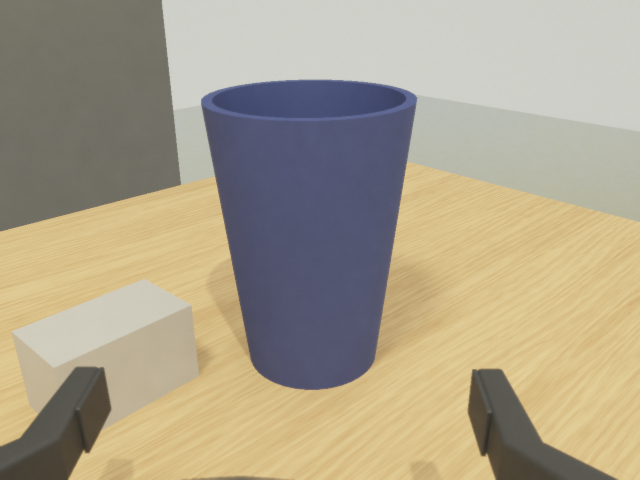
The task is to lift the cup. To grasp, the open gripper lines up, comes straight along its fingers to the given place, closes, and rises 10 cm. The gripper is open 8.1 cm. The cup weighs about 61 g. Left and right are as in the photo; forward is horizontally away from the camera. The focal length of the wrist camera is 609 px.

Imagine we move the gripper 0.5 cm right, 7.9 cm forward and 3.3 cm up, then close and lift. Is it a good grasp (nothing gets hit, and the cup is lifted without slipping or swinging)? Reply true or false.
true

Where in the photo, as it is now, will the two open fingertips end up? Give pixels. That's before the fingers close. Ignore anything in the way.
(186, 151) and (438, 151)

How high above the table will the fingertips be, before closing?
8.3 cm

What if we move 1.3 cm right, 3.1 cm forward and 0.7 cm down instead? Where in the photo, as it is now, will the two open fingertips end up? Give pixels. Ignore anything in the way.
(194, 339) and (488, 340)

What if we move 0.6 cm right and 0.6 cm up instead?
(132, 365) and (500, 367)

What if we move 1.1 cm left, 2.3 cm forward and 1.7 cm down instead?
(104, 385) and (403, 387)
